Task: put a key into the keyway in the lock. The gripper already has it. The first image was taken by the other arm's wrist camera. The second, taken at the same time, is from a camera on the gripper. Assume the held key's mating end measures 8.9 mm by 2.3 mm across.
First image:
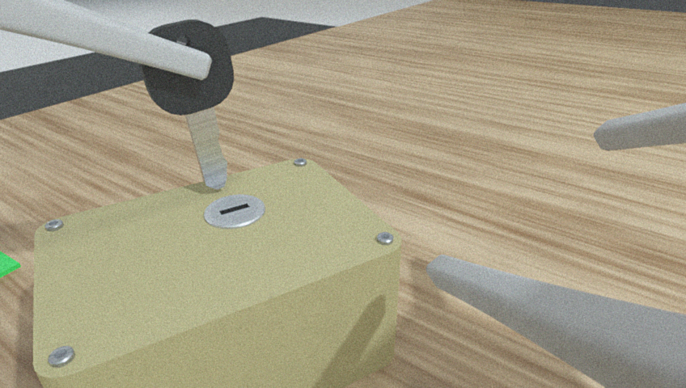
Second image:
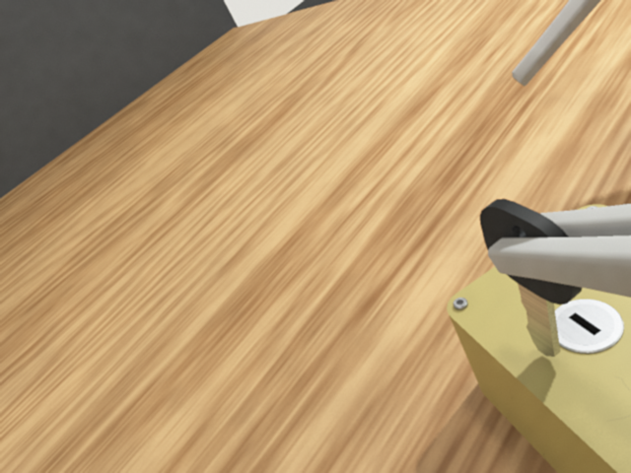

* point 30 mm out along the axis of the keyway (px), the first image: (220, 120)
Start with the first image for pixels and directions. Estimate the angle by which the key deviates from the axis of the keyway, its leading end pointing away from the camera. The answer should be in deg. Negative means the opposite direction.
2
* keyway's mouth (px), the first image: (234, 209)
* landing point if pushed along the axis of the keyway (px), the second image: (545, 353)
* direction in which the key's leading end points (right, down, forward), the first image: [0.07, 0.83, 0.55]
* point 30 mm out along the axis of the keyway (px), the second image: (569, 249)
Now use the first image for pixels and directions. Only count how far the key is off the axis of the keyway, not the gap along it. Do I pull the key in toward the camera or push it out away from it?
Pull it in toward the camera, 14.0 mm.
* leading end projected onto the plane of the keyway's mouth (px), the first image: (220, 189)
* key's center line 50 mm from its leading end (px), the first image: (180, 37)
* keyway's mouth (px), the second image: (584, 323)
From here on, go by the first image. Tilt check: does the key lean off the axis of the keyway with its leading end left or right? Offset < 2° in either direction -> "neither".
right
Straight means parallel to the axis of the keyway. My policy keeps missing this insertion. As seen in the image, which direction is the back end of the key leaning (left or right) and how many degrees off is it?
Left, 4 degrees
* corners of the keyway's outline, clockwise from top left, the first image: (218, 211), (247, 203), (250, 207), (221, 215)
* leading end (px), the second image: (545, 350)
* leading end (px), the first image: (219, 186)
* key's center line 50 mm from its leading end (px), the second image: (523, 224)
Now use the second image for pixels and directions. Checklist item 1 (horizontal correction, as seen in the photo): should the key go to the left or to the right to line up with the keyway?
Right
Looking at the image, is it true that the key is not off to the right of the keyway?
Yes
